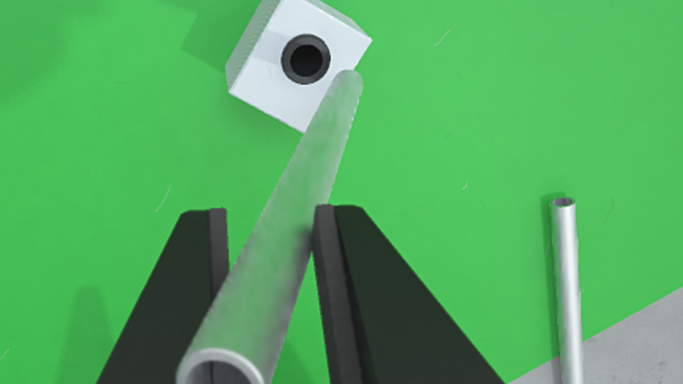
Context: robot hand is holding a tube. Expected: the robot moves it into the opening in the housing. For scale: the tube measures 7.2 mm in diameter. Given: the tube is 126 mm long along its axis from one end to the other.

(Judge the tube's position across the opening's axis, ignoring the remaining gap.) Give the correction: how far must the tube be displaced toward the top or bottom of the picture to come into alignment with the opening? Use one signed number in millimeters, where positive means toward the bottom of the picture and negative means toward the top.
-3 mm
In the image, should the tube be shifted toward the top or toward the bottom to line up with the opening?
Toward the top
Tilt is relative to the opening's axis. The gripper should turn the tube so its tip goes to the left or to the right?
So the tip goes to the left.
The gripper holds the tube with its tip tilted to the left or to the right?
The tip is tilted to the right.
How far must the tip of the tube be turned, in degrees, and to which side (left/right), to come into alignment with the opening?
15 degrees, left
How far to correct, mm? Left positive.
8 mm
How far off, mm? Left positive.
-8 mm
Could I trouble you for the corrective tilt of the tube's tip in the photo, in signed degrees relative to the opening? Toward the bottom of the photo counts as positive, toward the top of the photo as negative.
-4°
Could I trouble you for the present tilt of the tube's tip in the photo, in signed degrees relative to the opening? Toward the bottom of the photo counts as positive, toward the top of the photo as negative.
+4°
